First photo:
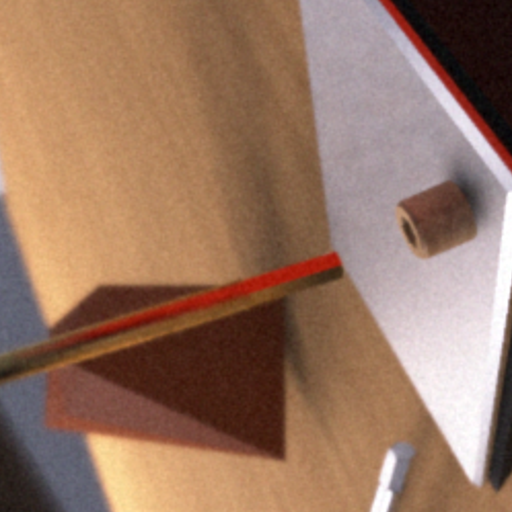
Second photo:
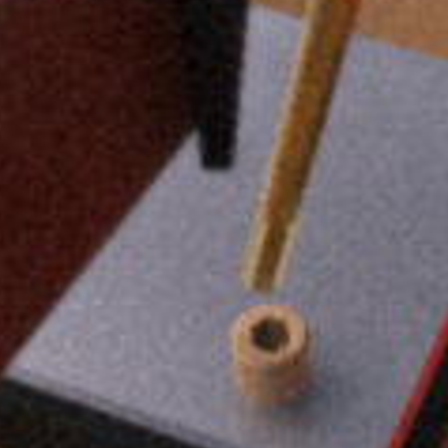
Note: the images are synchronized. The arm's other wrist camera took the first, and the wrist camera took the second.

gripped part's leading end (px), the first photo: x=338, y=264
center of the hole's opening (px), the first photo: x=408, y=232
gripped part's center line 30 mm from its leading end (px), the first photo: x=63, y=350
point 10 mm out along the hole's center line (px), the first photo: x=311, y=273
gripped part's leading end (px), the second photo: x=261, y=279
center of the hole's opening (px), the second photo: x=270, y=334
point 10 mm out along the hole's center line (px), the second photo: x=264, y=259
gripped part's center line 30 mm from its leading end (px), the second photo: x=323, y=48
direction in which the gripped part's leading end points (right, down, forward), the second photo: [-0.21, 0.70, 0.68]
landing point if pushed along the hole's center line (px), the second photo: x=265, y=331
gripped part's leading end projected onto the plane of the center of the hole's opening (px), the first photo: x=408, y=234
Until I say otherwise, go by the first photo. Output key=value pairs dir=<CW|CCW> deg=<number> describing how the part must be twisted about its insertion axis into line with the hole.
dir=CW deg=21
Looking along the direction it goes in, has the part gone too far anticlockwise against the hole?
Yes
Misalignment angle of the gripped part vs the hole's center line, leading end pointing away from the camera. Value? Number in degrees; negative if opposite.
11
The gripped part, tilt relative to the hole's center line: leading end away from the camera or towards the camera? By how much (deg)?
away, 11°
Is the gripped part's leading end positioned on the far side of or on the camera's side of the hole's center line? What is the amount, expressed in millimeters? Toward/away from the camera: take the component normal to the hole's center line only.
0 mm
